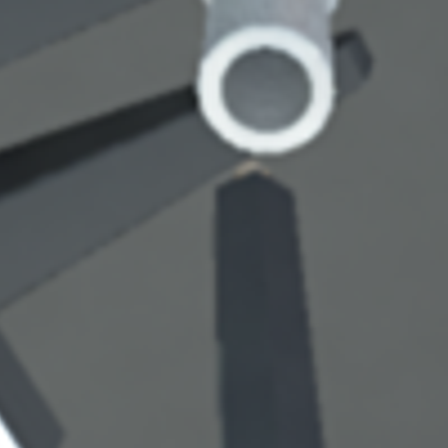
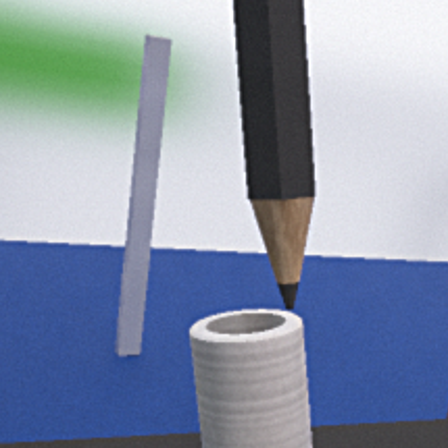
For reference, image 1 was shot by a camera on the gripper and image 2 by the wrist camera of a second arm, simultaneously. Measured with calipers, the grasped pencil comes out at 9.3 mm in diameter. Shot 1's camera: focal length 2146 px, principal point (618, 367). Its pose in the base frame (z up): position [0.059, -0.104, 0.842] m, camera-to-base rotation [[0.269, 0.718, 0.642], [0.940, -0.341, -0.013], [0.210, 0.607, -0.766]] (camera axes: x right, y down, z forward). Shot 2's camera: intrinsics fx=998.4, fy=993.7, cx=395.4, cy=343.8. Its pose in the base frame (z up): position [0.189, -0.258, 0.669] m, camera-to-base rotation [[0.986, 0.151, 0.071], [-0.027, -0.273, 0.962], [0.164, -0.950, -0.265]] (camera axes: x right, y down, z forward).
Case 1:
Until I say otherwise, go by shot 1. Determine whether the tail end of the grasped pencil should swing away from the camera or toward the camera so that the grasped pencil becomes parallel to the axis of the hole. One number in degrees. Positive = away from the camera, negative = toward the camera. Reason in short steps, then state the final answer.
If it were straight, the grasped pencil would be seen about 21° from end-on
It's seen about 21° from end-on
Its tail end leans 21 - 21 = 0°
Answer: 0

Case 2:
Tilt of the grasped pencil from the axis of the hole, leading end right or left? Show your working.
Leading end at (249, 162)
50 mm back along its center line: (264, 359)
If it were straight, that would be at (239, 364)
The difference has a component of 24.5 px right
At about 11.3 px/mm, that's 24.5 / 11.3 = 2.2 mm
Its tail end leans asin(2.2 / 50) = 3° that way, so its leading end points left
Answer: Left

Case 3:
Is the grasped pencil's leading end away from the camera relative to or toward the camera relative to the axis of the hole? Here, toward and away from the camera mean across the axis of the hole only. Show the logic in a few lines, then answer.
Shot 1: leading end at (249, 162), hole at (266, 90)
Shot 2: leading end at (289, 309), hole at (246, 323)
Let g be the gap along the axis, d the offset away from shot 1's camera, and s the offset to the right in shot 1
s ≈ -1.5 mm
In shot 1 it looks 8.0 mm out along the axis: 0.33 g + 0.94 d + 0.01 s = 8.0
In shot 2 it looks 1.3 mm out along the axis: 0.97 g - 0.14 d + 0.22 s = 1.3
Solving: g = 2.8 mm, d = 7.6 mm
Answer: Away
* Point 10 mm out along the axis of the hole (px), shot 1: (265, 122)
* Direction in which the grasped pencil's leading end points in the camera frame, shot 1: [-0.18, -0.44, 0.88]
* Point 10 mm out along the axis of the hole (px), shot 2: (238, 247)
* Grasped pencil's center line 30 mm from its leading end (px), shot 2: (272, 58)
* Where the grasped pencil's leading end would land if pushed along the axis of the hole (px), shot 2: (291, 330)
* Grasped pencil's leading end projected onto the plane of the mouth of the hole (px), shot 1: (250, 153)

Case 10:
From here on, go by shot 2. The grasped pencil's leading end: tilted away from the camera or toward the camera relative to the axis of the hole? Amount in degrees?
Toward, 2°

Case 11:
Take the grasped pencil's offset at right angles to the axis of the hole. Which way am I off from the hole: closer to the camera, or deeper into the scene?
Closer to the camera.
